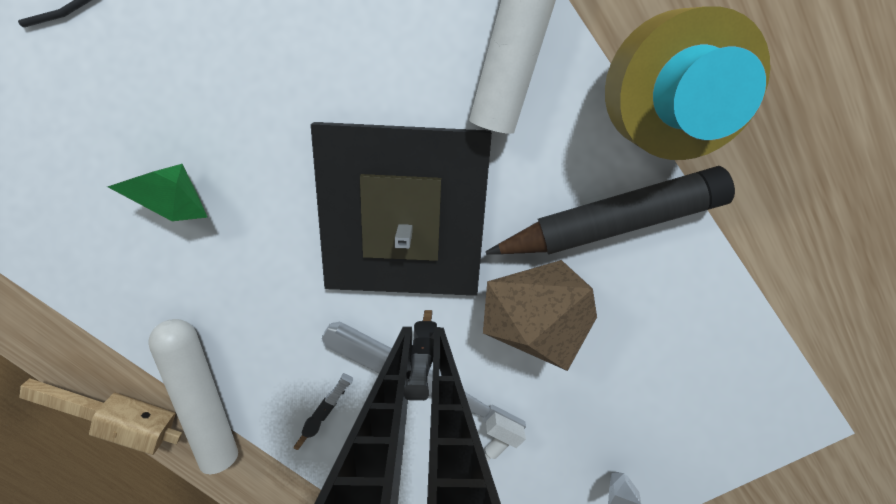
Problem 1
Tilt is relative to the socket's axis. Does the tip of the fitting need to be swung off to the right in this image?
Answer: No.

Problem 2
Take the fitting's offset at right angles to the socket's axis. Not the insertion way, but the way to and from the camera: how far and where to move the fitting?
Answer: 25.3 mm closer to the camera

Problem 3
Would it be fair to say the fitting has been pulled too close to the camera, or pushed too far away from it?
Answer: pushed

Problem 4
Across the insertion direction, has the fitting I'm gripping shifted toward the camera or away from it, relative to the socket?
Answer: It has shifted away from the camera.

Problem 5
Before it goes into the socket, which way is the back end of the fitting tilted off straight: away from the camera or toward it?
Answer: The back end is tilted 14° toward the camera.

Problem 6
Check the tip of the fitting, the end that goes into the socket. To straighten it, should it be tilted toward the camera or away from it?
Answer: Toward the camera

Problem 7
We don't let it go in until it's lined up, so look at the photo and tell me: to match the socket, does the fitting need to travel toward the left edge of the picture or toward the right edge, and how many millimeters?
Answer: Toward the left edge, 15.5 mm

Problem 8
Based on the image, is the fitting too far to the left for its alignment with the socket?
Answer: No

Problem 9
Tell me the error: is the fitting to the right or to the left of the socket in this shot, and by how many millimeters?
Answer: To the right, 15.5 millimeters
